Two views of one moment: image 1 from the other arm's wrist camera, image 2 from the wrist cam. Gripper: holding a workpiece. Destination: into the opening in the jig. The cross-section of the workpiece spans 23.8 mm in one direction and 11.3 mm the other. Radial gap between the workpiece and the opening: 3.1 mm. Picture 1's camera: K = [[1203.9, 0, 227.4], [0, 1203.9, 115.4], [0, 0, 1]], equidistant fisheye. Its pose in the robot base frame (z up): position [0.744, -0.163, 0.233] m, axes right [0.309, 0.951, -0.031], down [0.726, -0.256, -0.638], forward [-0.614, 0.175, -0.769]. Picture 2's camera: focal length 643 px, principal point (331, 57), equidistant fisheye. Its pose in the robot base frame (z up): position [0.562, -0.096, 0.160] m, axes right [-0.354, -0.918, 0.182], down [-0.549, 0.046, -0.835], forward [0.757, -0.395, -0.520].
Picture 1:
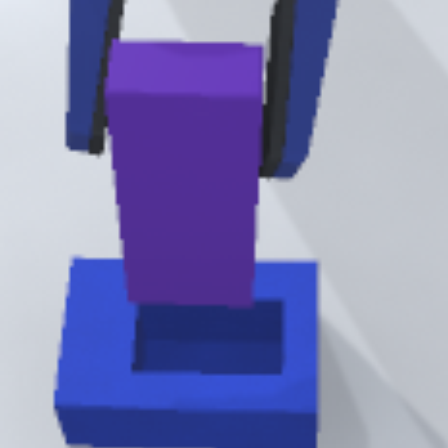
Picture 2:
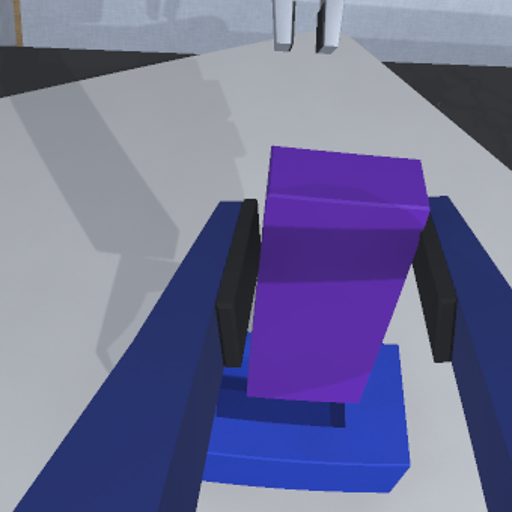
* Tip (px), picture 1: (191, 280)
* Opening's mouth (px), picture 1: (208, 335)
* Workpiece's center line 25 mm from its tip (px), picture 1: (189, 206)
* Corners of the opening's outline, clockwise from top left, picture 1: (138, 296), (283, 299), (282, 374), (131, 371)
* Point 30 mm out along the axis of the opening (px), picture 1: (201, 254)
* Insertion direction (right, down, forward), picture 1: [0.03, 0.64, 0.77]
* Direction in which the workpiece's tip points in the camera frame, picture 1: [-0.01, 0.64, 0.77]
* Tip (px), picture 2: (302, 379)
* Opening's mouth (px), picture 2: (282, 391)
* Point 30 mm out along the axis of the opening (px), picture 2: (300, 324)
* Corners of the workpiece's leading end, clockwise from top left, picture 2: (249, 353), (356, 360), (358, 404), (246, 397)
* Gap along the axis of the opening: 14.4 mm
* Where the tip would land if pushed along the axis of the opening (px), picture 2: (293, 407)
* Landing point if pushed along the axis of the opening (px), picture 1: (195, 317)
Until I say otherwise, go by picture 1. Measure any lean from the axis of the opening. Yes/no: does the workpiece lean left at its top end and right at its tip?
no
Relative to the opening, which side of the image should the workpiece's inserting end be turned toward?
Right
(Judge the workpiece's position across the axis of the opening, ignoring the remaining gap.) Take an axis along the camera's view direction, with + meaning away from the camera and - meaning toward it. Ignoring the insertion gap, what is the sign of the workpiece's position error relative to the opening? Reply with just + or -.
+
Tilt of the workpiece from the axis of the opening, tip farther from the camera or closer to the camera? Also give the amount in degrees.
0°
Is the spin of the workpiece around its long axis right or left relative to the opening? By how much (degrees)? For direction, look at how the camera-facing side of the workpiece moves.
0°
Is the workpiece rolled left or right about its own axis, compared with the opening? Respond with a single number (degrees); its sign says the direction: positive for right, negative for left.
0
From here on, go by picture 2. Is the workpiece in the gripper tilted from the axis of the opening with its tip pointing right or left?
Right
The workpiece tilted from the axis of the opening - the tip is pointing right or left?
Right
